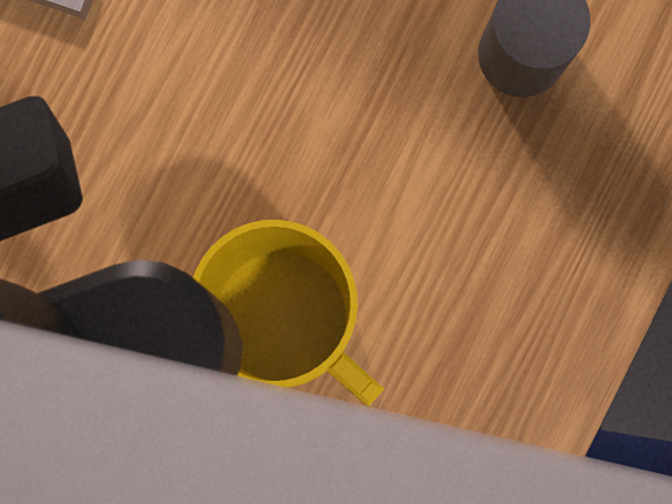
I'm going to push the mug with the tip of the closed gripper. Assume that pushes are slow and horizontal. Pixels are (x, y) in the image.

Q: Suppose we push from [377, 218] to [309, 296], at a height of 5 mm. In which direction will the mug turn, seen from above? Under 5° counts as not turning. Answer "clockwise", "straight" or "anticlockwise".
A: straight
